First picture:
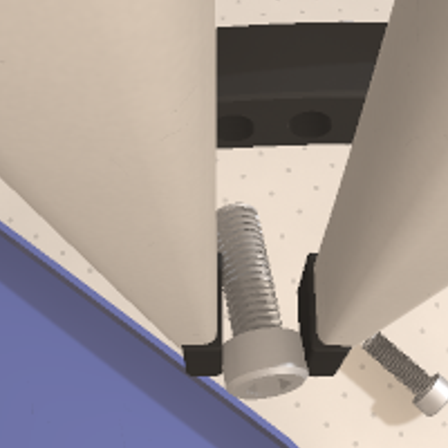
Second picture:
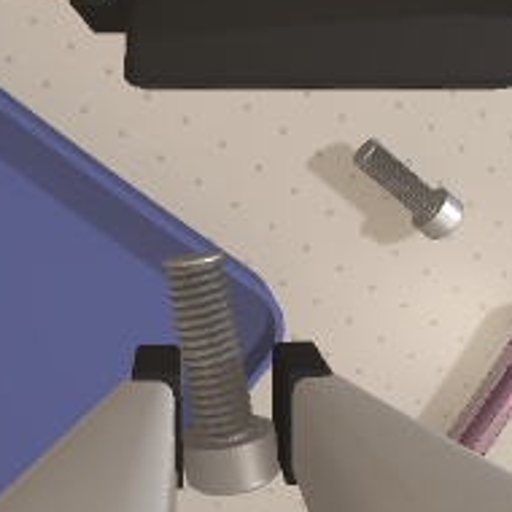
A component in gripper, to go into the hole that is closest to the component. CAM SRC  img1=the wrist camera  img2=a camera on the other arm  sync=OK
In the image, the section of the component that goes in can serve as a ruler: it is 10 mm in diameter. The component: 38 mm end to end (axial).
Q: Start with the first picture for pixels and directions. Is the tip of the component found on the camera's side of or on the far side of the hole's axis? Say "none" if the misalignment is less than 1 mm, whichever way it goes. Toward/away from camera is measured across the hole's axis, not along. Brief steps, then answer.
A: The first picture: tip at (233, 215), hole at (233, 128)
The second picture: tip at (192, 256), hole at (192, 88)
Let g be the gap along the axis, d the offset away from the first picture's camera, and s the offset to the right in the first picture
s ≈ 0.0 mm
In the first picture it looks 18.1 mm out along the axis: 0.79 g + 0.62 d = 18.1
In the second picture it looks 26.0 mm out along the axis: 1.0 g + 0.05 d = 26.0
Solving: g = 26.2 mm, d = -4.2 mm
=> camera's side
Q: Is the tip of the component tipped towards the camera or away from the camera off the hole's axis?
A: away
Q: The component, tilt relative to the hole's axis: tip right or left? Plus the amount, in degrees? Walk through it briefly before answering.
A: Tip at (233, 215)
30 mm back along its center line: (260, 349)
If it were straight, that would be at (234, 354)
The difference has a component of 26.0 px right
At about 5.34 px/mm, that's 26.0 / 5.34 = 4.9 mm
Its rear end leans asin(4.9 / 30) = 9° that way, so its tip points left
=> left, 9°
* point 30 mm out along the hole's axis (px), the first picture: (234, 241)
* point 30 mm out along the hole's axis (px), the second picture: (193, 275)
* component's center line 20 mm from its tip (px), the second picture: (215, 378)
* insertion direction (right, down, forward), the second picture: [0.00, -1.00, 0.06]
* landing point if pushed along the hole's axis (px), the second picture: (192, 87)
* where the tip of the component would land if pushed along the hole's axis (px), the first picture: (232, 117)
